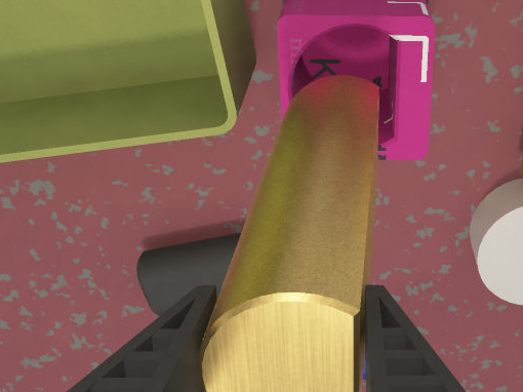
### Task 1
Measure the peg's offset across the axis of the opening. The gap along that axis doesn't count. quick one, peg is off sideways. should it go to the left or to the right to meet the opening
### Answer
to the right
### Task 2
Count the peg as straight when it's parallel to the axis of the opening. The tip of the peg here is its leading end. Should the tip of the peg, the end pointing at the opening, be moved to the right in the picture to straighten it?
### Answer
No
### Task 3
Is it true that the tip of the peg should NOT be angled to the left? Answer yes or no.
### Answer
no
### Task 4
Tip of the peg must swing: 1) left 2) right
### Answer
1
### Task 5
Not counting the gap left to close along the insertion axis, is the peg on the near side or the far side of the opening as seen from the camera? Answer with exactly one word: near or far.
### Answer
far
